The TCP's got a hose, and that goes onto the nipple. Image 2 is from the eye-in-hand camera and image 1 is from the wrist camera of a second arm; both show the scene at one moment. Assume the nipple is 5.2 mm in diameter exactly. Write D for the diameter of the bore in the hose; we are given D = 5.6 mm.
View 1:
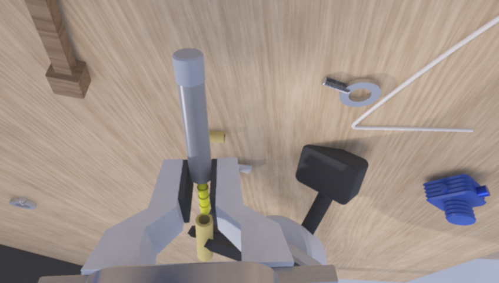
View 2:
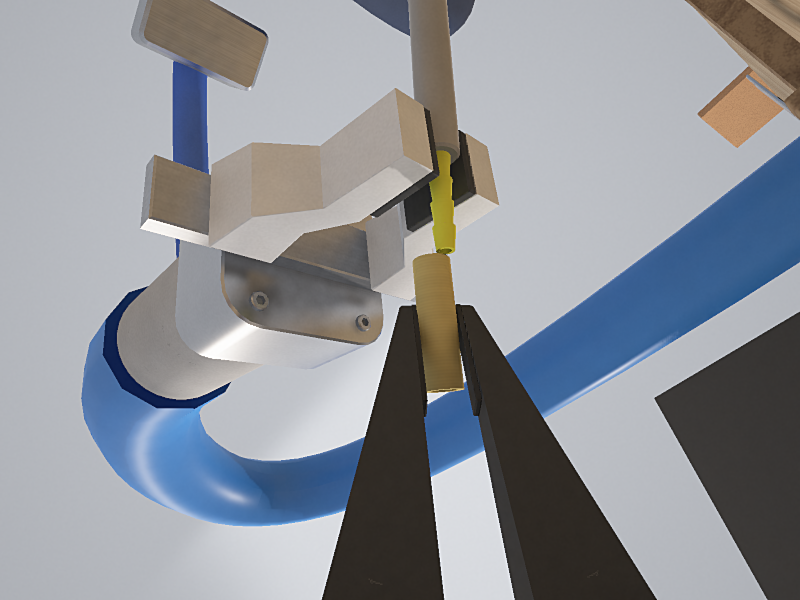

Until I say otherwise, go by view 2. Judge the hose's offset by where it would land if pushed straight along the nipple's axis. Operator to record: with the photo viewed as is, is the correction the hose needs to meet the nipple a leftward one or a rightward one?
Rightward
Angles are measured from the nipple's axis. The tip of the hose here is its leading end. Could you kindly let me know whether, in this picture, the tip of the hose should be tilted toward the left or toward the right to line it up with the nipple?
The tip should be tilted toward the right.
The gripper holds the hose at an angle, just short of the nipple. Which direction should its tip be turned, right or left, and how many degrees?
Right, 2 degrees
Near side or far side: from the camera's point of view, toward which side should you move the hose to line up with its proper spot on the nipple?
Near side
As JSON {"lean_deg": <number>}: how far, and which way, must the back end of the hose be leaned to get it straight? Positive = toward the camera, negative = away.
{"lean_deg": 3}
